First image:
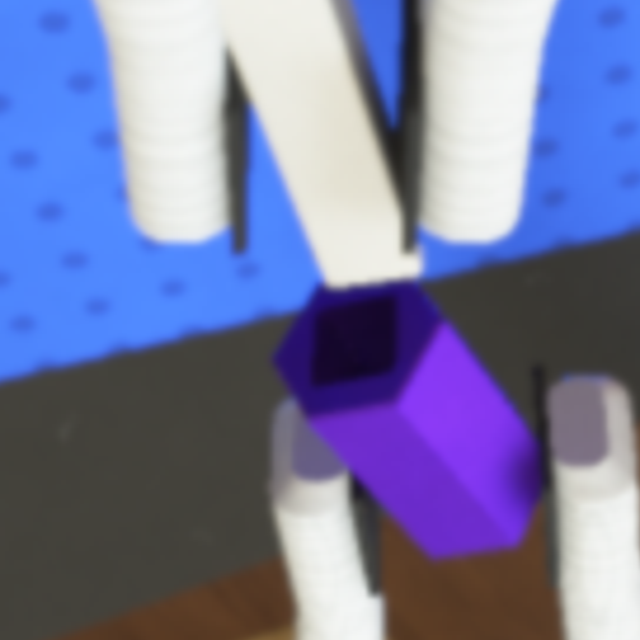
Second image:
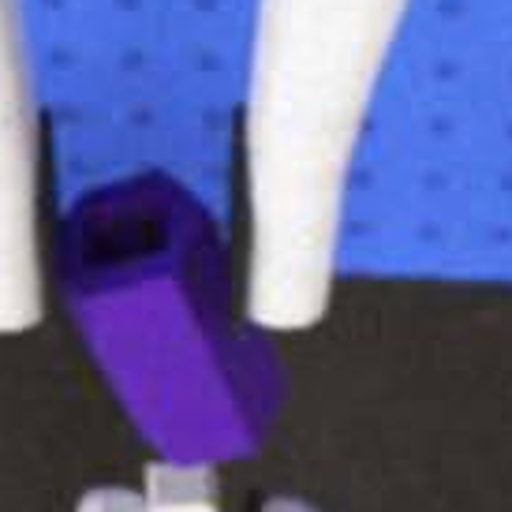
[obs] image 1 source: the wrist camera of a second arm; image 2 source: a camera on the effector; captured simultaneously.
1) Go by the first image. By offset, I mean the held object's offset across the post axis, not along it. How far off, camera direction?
1.2 mm too far from the camera.
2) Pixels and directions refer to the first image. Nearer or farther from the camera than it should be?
farther
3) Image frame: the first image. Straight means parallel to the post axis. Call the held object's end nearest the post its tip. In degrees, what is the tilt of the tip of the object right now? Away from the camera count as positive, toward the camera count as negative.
+4°
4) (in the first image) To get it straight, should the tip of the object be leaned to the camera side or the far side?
Lean it 4° to the camera side.
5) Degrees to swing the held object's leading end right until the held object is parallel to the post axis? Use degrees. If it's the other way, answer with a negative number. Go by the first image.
12
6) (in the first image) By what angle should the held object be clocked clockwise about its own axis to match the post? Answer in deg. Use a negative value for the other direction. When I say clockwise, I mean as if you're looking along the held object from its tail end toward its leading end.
3
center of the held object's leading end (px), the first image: (354, 340)
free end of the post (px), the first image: (375, 247)
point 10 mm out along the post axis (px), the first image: (404, 327)
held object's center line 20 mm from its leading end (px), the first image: (459, 464)
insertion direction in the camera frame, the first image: [-0.23, -0.60, -0.76]
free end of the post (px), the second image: (180, 484)
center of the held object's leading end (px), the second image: (212, 407)
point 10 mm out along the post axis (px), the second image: (169, 418)
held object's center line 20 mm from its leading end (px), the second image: (137, 257)
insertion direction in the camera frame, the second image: [0.12, 0.68, 0.72]
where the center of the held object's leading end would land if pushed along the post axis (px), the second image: (222, 480)
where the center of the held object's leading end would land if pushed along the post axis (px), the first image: (319, 254)
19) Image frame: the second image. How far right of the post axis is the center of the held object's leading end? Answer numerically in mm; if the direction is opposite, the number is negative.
3.9
